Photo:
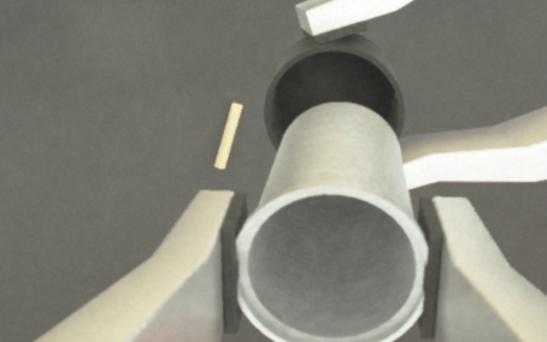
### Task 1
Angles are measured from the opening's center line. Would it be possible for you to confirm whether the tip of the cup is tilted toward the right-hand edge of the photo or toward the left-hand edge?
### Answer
It is tilted toward the right-hand edge.
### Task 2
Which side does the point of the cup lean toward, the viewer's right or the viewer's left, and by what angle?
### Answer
The viewer's right, 2°
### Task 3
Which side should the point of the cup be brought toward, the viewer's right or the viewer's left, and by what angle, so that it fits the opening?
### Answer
The viewer's left, 2°
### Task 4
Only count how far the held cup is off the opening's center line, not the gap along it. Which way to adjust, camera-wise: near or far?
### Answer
Near.
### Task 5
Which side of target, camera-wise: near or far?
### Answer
Far.
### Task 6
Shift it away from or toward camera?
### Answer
Toward
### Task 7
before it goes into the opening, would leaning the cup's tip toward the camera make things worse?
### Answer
yes
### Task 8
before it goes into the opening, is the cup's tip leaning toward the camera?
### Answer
yes
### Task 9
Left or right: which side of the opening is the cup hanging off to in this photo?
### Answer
right
